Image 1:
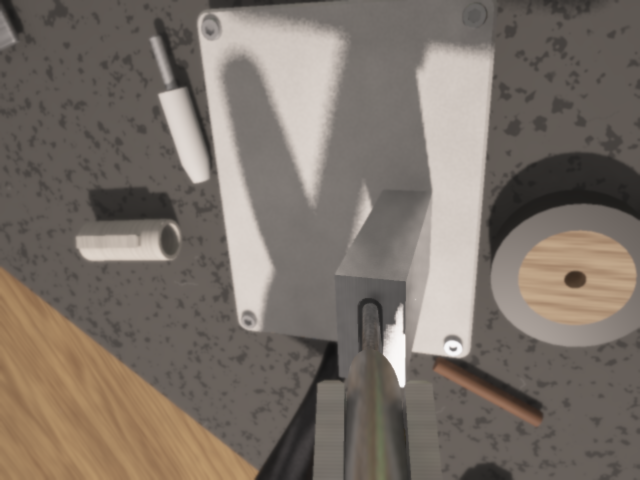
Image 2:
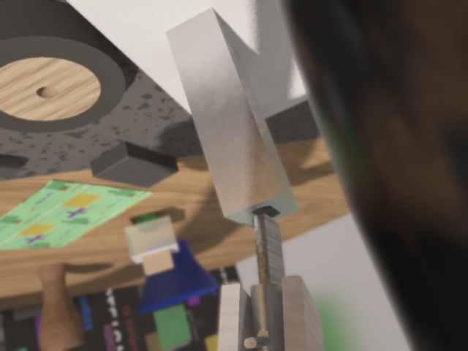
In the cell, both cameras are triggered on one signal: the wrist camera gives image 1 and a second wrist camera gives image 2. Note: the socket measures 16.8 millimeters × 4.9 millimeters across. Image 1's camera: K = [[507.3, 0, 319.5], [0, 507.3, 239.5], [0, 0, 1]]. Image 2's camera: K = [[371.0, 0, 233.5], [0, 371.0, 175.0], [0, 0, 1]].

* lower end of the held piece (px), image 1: (372, 329)
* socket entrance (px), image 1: (370, 332)
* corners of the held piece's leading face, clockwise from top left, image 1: (362, 304), (376, 303), (383, 353), (369, 354)
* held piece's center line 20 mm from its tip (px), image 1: (374, 403)
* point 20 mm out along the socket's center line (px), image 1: (348, 393)
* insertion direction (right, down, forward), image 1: [0.29, -0.40, 0.87]
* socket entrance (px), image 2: (266, 213)
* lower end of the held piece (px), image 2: (266, 219)
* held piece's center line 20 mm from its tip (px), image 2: (274, 297)
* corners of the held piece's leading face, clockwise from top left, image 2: (252, 214), (263, 212), (279, 224), (269, 225)
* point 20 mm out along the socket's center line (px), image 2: (293, 288)
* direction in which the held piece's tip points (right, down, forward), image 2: [-0.07, -0.92, 0.38]
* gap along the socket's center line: 1.3 mm
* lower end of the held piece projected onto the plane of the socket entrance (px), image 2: (265, 215)
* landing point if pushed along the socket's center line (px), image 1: (374, 326)

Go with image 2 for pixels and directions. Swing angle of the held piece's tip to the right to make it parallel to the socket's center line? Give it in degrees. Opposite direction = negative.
-13

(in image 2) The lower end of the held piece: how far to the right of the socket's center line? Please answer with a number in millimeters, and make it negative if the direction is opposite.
-0.5

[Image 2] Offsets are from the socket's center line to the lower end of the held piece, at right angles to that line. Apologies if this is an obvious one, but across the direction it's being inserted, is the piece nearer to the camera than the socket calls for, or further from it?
further

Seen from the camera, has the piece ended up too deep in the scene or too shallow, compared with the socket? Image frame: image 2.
Too deep

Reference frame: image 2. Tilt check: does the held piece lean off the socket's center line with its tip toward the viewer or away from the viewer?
away

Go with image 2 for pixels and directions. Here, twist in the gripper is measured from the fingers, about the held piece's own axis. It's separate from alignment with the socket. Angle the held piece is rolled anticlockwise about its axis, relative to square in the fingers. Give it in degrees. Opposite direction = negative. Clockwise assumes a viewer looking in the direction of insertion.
5

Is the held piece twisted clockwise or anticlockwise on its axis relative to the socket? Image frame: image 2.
anticlockwise
